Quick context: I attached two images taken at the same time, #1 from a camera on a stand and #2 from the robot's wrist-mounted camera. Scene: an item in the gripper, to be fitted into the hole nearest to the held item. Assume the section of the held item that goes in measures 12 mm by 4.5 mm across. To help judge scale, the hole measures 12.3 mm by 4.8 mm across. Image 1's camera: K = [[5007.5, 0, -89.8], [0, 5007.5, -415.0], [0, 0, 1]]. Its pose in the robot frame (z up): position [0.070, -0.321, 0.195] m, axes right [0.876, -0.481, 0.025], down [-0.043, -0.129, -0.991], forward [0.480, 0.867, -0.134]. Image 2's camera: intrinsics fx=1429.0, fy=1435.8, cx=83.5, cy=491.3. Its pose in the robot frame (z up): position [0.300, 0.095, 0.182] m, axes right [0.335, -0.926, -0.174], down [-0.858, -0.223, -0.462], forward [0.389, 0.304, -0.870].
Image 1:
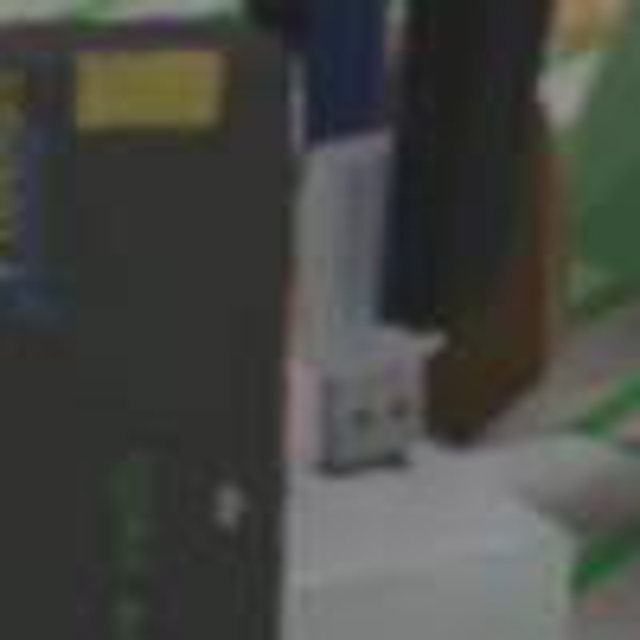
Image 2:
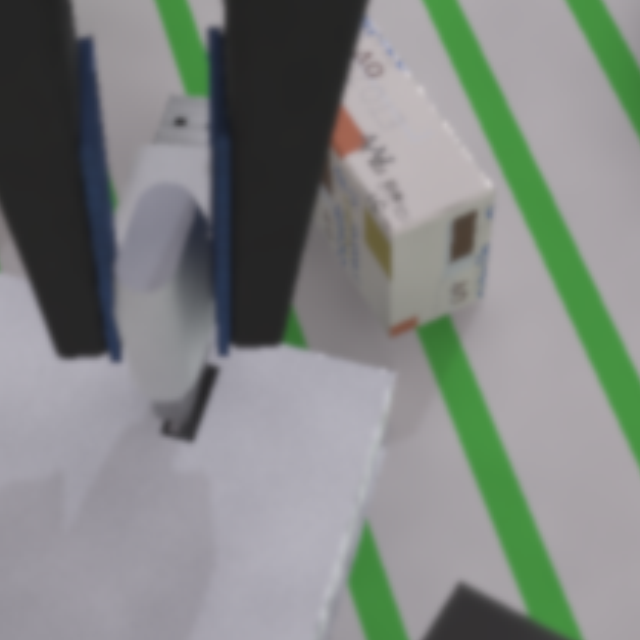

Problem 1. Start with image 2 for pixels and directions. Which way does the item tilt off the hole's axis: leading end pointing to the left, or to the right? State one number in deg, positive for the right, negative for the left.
3

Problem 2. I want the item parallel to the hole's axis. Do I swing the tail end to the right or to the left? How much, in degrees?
Right, 3°

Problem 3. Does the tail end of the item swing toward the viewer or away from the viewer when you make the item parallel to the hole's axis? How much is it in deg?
Away, 5°

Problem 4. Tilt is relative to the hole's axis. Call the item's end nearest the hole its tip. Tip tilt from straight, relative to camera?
5° away from the camera.

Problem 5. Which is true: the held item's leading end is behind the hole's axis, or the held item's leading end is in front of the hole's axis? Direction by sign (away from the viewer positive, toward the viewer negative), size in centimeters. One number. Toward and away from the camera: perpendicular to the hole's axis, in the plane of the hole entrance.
0.24

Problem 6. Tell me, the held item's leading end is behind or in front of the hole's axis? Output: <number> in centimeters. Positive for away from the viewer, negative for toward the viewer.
0.24

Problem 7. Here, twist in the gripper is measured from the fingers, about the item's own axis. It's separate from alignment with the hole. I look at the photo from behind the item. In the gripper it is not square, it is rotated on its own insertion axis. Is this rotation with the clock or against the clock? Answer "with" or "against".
with

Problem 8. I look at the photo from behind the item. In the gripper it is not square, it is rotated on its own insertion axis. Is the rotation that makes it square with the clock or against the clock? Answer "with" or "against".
against

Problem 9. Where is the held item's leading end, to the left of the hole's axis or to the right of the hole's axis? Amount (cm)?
Left, 0.08 cm

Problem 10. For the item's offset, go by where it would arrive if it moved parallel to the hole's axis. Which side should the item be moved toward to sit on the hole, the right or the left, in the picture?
right
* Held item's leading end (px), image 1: (369, 452)
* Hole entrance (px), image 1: (362, 465)
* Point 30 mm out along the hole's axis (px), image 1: (385, 219)
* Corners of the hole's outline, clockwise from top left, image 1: (306, 464), (395, 451), (418, 466), (329, 480)
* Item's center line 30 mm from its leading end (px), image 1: (367, 209)
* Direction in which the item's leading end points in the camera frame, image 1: [0.03, 0.97, 0.24]
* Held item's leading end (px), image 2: (183, 382)
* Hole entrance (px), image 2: (190, 400)
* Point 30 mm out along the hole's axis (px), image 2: (184, 271)
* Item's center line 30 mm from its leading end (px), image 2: (162, 270)
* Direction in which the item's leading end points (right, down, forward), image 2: [0.15, 0.36, 0.92]
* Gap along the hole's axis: 0.08 cm
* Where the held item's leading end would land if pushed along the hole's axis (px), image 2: (183, 385)
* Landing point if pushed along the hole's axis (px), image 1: (369, 458)

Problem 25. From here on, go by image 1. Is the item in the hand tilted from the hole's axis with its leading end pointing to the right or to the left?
Right
